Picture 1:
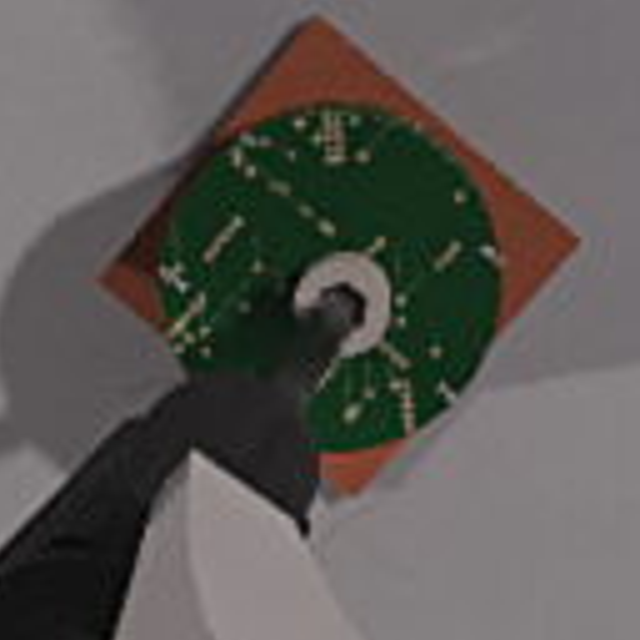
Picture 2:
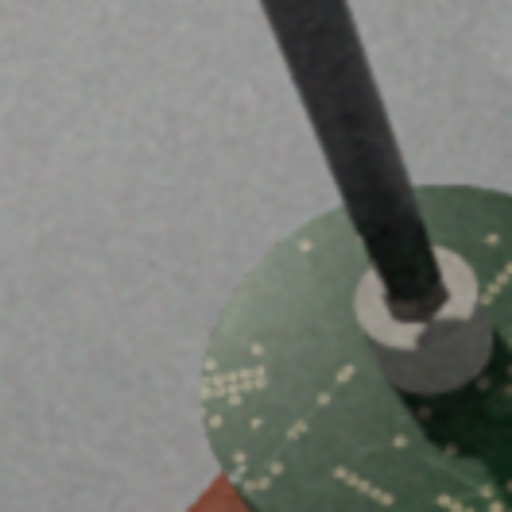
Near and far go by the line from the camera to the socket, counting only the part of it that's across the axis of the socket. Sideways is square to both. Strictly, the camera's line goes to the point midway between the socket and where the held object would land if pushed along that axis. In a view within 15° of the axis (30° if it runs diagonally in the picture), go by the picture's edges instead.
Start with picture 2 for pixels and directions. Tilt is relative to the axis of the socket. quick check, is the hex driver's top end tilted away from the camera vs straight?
no
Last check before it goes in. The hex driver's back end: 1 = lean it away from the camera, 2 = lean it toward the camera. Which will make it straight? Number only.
1
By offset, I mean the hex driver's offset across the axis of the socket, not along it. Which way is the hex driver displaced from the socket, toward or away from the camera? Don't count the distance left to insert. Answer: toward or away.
toward
